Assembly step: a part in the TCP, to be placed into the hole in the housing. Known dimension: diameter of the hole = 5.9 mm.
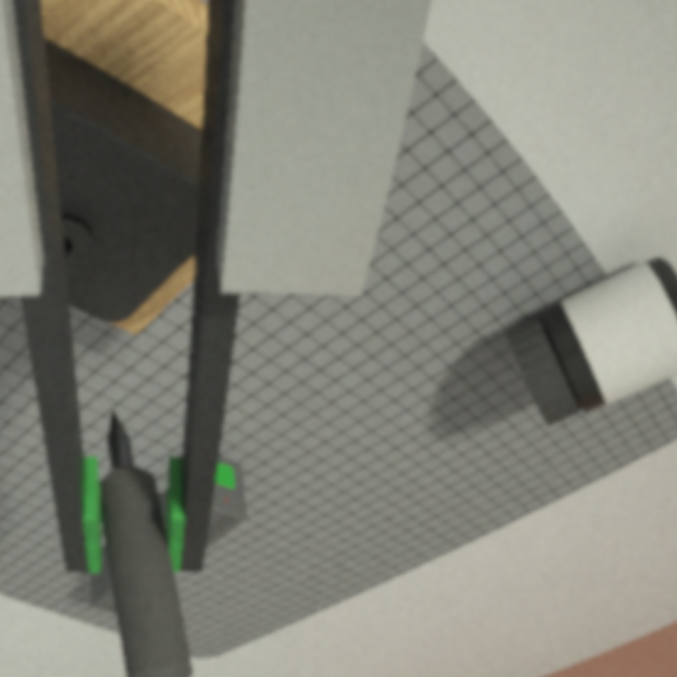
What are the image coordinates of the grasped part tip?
[113, 411]
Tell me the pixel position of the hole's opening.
[59, 246]
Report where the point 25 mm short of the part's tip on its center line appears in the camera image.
[134, 530]
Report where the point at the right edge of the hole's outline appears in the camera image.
[73, 246]
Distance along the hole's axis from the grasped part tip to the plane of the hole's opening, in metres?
0.041 m
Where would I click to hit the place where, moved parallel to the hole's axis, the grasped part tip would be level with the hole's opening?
[113, 266]
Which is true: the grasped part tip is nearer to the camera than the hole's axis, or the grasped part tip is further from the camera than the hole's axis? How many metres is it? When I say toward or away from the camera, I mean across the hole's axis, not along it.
0.005 m further
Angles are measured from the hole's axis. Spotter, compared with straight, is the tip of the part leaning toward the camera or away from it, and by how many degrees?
Toward the camera, 2°
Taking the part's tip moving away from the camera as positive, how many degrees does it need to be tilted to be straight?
2°
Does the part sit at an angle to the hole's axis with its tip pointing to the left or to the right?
Left
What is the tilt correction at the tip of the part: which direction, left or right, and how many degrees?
Right, 8°
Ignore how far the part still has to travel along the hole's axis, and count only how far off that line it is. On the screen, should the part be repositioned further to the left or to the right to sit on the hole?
It should be repositioned further to the left.
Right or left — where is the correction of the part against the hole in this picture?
Left
